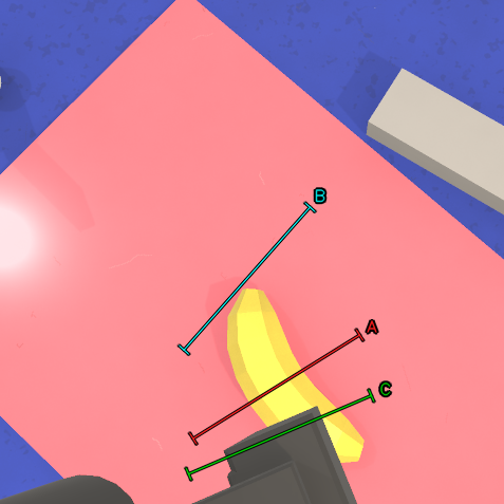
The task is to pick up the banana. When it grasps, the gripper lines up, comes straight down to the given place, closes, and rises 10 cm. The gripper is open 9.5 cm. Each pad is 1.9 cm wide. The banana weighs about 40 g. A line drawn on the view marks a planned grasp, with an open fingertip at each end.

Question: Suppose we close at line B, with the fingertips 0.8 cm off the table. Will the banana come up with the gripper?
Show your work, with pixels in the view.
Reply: Open fingertips: [183, 349] and [310, 207]
Way in: clear.
The fingers overlap it by 1.1 cm from their tips.
They only catch its edge, so the first finger pushes it aside.
Answer: No
